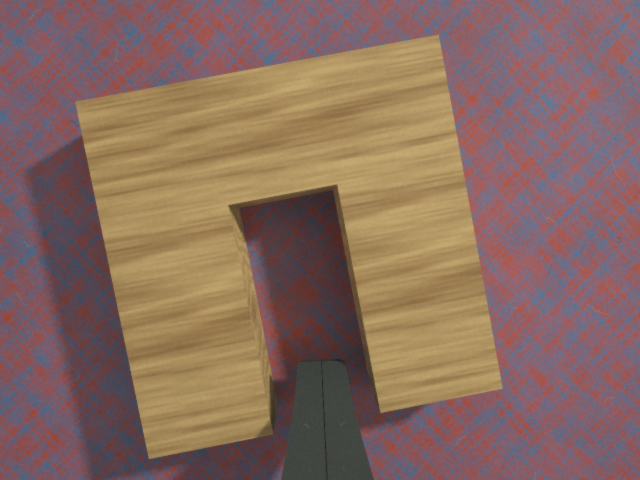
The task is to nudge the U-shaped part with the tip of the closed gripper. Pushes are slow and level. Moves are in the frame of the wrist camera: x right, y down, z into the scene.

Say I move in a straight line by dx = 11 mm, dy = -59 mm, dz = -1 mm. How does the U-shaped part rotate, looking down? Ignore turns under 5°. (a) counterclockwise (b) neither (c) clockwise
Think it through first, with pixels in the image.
The push goes from (321, 372) to (365, 144).
In the image, it goes mostly up.
The center of mass is at (291, 232).
The push's line passes right of the center of mass.
Pushing up, right of the center of mass, turns it counterclockwise.
Answer: a
